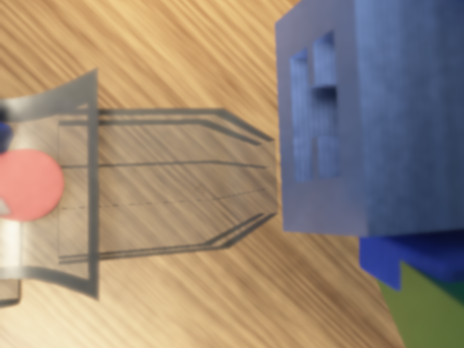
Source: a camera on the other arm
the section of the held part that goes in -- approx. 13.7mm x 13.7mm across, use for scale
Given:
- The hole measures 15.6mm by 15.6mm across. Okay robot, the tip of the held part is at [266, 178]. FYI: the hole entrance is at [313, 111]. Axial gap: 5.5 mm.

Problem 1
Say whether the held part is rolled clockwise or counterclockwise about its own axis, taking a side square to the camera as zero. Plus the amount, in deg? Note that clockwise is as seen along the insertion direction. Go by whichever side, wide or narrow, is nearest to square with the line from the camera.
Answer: counterclockwise, 2°
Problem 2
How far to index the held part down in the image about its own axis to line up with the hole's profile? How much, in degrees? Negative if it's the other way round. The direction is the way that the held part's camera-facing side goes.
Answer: 0
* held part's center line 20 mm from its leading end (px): [65, 187]
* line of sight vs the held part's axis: 75°
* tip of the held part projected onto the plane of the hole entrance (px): [314, 175]
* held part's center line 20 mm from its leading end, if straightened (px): [65, 187]
